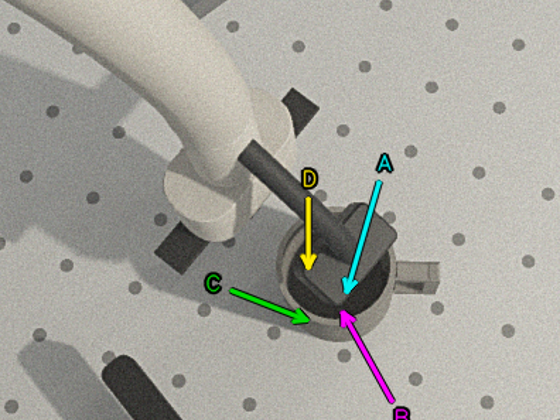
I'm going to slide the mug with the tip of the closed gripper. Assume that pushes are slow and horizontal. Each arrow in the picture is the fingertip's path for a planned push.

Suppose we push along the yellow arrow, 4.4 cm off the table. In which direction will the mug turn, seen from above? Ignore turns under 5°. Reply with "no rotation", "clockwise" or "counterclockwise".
counterclockwise

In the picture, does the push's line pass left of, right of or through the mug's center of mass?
Left of it

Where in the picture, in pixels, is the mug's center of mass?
(347, 279)

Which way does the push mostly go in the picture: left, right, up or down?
down

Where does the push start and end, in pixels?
From (308, 198) to (308, 267)
